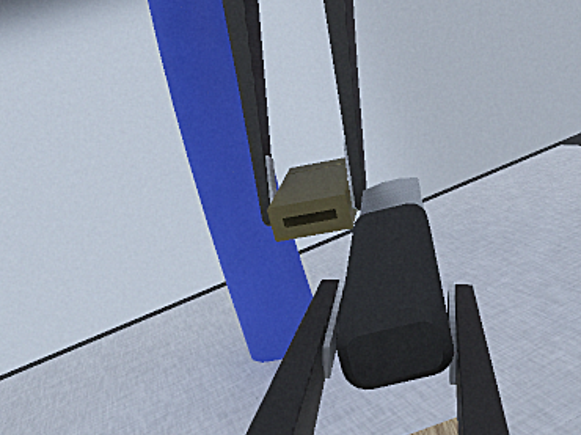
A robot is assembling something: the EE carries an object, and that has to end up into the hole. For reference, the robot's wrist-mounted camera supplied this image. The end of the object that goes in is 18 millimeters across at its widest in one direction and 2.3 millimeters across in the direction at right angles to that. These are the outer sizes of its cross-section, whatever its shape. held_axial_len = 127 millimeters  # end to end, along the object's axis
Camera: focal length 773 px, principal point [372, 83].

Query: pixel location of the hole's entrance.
[310, 218]
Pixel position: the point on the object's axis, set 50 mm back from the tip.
[392, 224]
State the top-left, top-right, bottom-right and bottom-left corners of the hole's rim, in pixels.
[282, 218], [335, 208], [337, 218], [285, 228]
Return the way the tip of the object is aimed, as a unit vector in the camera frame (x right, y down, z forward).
[0.02, -0.10, 1.00]
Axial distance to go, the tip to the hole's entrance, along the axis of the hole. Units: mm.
10.8 mm
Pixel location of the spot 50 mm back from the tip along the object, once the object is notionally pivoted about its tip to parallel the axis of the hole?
[380, 249]
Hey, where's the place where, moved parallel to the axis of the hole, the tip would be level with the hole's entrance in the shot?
[392, 170]
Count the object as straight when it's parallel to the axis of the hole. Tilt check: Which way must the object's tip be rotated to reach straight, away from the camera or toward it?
The tip must be rotated 8.7° toward the camera.
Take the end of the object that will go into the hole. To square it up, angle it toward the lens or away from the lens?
Toward the lens
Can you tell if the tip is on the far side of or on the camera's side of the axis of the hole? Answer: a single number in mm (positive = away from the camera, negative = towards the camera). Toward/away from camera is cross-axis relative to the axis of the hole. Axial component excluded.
-25.6
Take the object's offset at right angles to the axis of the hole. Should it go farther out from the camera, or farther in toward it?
Farther out from the camera, 25.6 mm.
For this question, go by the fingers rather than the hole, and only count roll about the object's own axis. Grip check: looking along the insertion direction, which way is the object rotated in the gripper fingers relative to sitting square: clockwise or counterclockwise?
Counterclockwise
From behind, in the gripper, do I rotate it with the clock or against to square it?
with
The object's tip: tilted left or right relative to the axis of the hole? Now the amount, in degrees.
Left, 1.2 degrees
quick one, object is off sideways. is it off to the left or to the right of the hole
to the right
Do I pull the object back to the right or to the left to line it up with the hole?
left
